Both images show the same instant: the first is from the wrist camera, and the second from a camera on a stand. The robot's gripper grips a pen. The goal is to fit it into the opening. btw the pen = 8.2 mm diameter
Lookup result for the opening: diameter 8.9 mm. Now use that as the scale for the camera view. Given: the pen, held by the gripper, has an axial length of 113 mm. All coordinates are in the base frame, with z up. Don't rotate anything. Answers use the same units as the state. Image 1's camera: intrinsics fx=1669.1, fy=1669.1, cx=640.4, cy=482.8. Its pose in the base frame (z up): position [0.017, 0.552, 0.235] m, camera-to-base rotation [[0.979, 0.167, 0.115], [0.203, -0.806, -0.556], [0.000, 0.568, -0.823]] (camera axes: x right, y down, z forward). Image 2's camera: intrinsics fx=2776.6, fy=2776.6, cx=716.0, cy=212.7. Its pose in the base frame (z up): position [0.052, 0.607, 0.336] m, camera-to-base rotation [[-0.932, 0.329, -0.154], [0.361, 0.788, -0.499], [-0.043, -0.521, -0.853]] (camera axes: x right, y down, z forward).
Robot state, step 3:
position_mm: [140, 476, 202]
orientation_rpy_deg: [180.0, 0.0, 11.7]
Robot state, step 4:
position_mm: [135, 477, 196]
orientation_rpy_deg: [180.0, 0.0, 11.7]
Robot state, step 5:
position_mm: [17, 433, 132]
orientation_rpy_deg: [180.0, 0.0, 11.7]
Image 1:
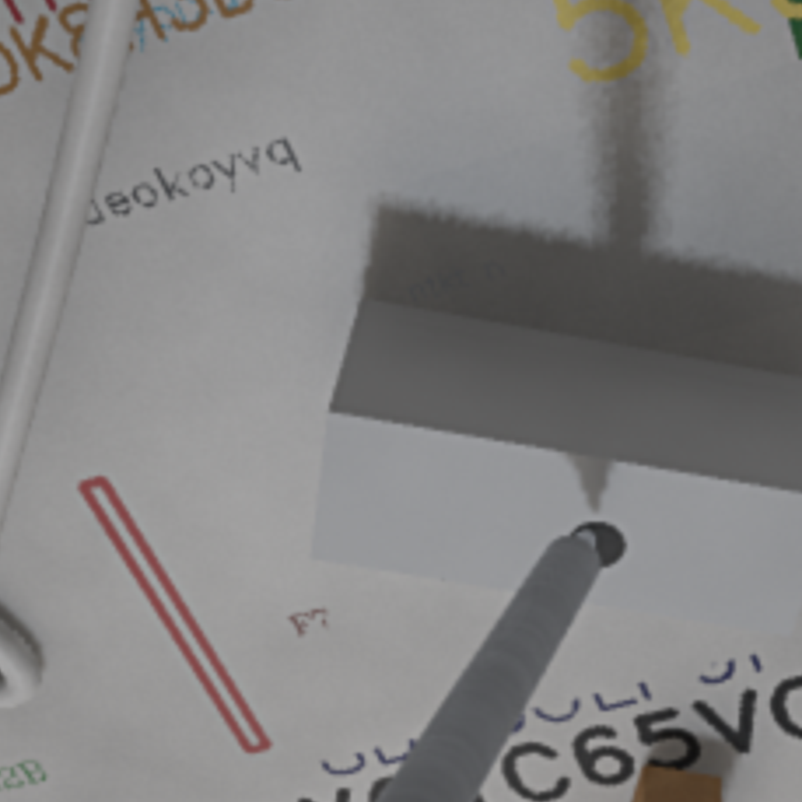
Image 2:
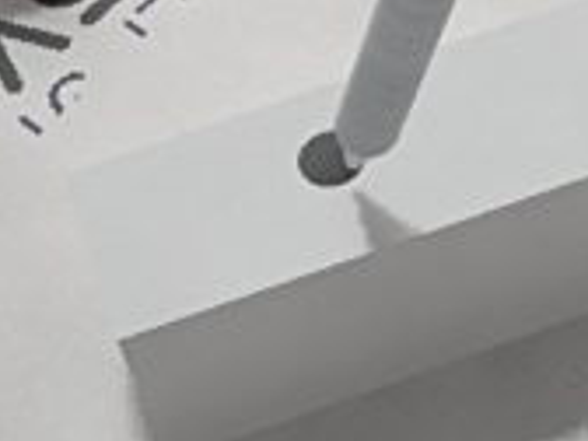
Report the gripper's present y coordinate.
433
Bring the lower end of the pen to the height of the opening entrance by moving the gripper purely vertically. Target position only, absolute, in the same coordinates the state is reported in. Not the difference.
[17, 433, 129]
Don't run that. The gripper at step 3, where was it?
[140, 476, 202]
